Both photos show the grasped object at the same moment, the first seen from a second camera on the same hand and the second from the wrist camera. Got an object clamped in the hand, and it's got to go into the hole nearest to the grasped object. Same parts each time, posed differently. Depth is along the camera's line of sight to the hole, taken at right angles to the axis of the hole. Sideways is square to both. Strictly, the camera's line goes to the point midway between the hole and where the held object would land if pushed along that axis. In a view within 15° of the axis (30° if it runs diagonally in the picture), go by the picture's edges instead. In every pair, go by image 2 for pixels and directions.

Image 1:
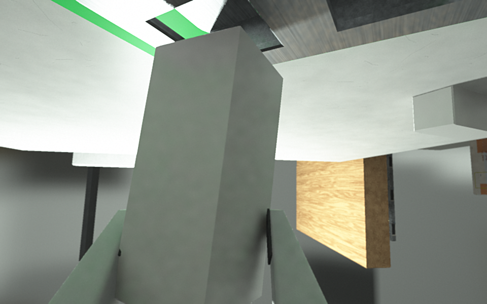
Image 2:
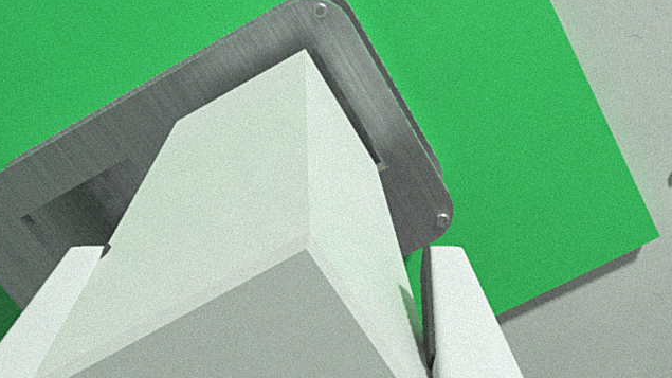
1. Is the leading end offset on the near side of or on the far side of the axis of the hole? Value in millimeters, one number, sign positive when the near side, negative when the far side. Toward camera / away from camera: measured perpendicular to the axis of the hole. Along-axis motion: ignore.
3
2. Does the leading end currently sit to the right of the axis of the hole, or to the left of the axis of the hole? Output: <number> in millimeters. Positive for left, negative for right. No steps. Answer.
3
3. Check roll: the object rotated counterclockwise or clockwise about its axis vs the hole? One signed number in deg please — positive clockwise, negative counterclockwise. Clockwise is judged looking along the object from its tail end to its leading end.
0.6
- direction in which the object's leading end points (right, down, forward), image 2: [-0.11, -0.33, 0.94]
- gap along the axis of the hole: 10 mm

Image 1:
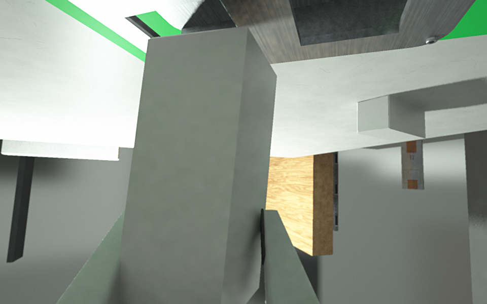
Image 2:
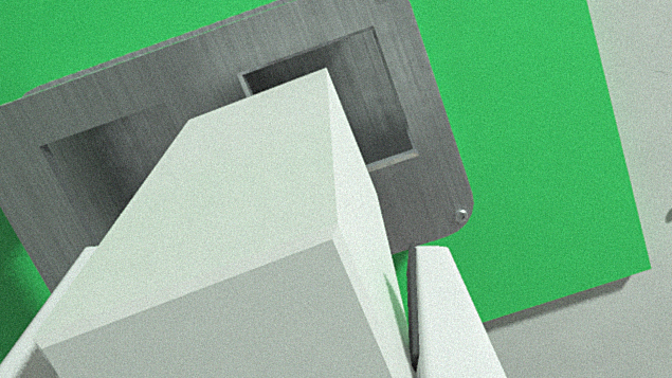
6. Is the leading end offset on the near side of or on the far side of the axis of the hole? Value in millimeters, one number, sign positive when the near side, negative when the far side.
-10
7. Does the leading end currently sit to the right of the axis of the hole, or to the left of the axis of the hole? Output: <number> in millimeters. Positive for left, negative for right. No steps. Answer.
10
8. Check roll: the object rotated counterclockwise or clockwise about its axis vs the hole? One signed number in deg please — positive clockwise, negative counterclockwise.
-0.9
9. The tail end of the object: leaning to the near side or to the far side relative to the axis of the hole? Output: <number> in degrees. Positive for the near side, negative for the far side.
1.6
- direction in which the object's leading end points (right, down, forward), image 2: [-0.09, -0.27, 0.96]
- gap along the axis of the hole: 12 mm

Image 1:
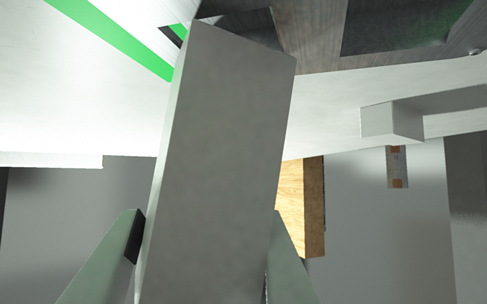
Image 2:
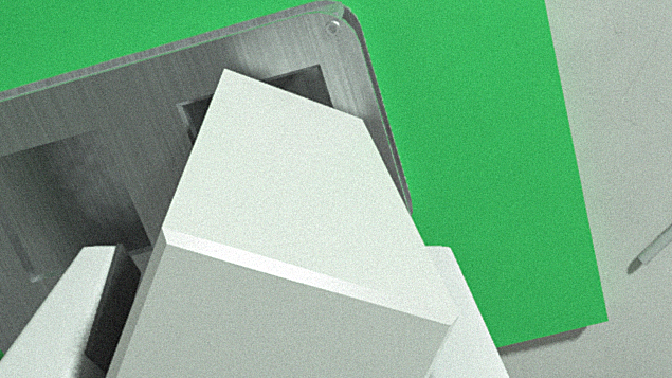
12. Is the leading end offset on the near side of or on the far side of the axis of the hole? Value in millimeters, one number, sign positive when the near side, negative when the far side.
0
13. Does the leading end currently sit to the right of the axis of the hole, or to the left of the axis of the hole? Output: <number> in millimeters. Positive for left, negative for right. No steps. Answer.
0
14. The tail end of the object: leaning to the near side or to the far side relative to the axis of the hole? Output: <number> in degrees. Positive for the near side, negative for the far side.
5.3
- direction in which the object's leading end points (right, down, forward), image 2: [-0.16, -0.26, 0.95]
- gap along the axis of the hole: 4 mm
